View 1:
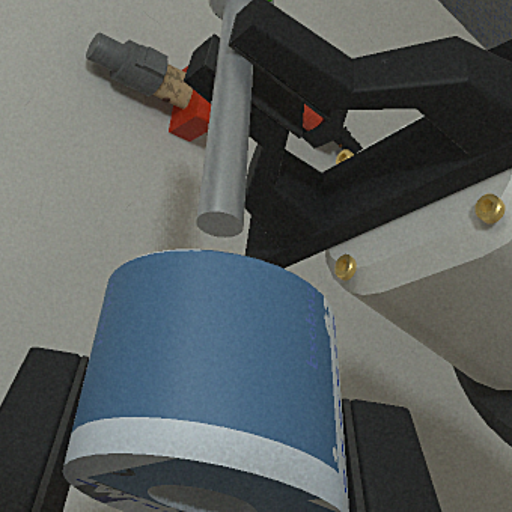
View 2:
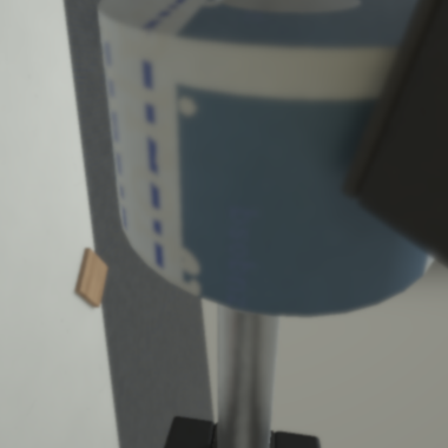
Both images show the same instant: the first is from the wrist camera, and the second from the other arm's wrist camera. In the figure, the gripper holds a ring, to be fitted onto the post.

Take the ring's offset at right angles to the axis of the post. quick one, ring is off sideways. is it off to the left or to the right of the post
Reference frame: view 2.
to the right
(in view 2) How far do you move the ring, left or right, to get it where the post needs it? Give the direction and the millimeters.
2 mm left
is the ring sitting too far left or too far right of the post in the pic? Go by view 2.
too far right
